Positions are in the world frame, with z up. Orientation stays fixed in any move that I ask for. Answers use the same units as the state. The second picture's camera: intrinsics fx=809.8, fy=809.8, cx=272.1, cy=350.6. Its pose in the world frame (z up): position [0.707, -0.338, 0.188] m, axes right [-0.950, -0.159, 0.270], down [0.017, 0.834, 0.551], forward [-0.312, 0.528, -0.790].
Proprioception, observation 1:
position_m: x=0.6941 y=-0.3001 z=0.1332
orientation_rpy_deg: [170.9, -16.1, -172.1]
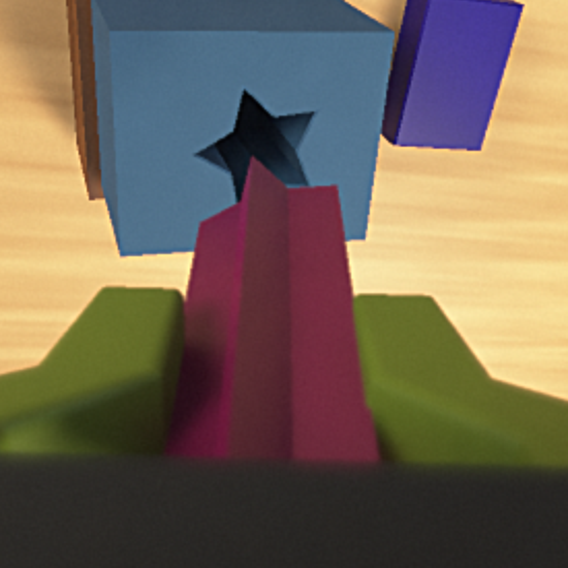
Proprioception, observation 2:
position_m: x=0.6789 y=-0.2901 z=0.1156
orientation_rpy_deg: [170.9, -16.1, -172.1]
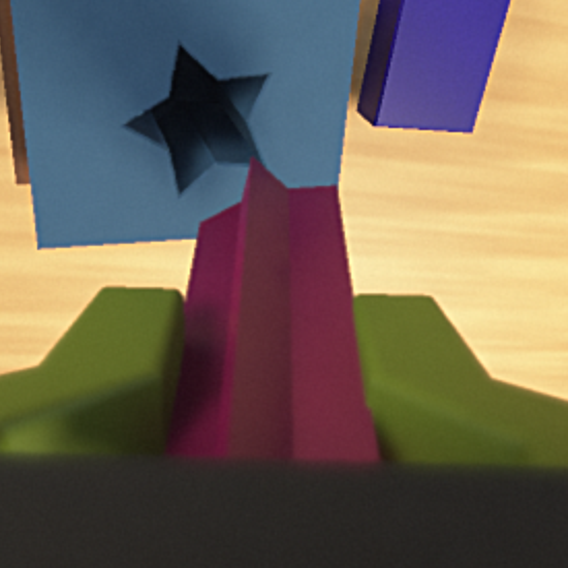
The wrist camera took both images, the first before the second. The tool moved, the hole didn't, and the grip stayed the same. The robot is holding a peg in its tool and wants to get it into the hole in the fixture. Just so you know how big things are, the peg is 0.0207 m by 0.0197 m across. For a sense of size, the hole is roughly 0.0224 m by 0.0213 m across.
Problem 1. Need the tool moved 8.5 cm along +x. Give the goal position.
x=0.7639 y=-0.2901 z=0.1156
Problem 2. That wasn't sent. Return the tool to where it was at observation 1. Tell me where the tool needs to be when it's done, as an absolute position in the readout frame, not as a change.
x=0.6941 y=-0.3001 z=0.1332
